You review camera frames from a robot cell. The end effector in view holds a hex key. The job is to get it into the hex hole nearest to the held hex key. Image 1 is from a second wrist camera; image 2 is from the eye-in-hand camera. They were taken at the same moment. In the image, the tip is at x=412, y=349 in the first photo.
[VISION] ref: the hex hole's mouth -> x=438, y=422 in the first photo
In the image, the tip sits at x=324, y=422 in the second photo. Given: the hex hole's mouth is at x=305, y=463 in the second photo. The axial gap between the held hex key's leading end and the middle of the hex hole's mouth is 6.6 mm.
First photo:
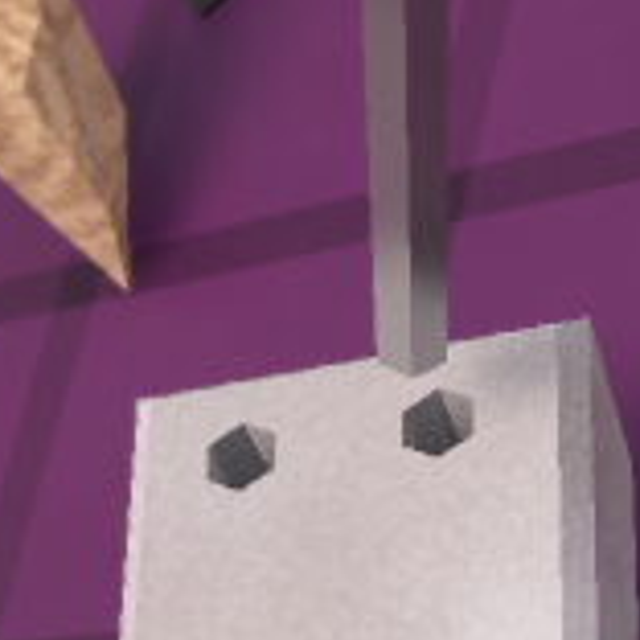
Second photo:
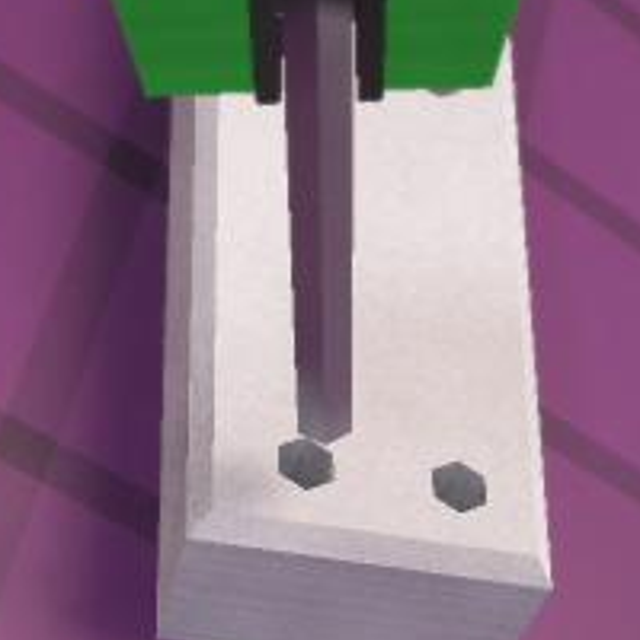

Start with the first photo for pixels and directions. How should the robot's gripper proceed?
Swing the hex key's rear end 14° left and 5° away from the camera, pivoting on its tip. Move the hex key 1 mm towards the camera. Then push it straight in.
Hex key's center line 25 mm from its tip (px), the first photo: x=406, y=41
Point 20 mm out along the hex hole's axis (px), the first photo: x=351, y=214
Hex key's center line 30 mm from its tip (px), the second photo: x=319, y=120
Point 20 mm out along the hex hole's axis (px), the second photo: x=367, y=299
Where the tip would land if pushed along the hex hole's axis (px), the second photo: x=306, y=471
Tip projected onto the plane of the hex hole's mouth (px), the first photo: x=438, y=412
